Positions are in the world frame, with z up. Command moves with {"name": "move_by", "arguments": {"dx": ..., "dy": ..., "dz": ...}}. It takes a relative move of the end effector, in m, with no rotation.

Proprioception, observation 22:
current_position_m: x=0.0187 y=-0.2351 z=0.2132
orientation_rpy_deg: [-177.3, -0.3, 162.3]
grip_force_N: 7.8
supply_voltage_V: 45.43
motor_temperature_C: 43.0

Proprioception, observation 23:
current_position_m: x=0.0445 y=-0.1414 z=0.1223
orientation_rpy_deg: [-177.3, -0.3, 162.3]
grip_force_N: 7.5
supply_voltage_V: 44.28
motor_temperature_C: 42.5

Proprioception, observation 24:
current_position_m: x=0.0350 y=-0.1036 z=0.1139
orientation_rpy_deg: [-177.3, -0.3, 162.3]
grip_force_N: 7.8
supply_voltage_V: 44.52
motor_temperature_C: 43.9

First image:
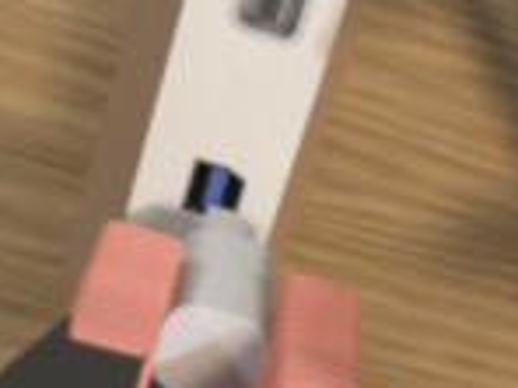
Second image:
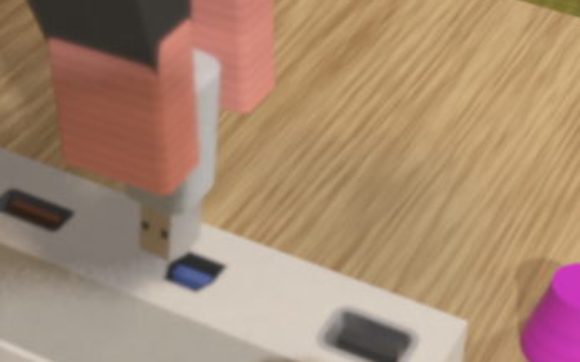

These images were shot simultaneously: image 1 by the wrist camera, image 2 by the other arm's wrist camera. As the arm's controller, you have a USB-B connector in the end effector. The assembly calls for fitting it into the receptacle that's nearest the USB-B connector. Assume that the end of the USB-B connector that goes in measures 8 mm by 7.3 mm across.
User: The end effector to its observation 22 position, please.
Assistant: {"name": "move_by", "arguments": {"dx": -0.0163, "dy": -0.1315, "dz": 0.0993}}
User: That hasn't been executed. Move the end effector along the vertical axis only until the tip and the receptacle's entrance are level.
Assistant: {"name": "move_by", "arguments": {"dx": 0.0000, "dy": 0.0000, "dz": -0.0075}}
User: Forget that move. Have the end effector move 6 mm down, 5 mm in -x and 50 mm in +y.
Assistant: {"name": "move_by", "arguments": {"dx": -0.0050, "dy": 0.0500, "dz": -0.0060}}
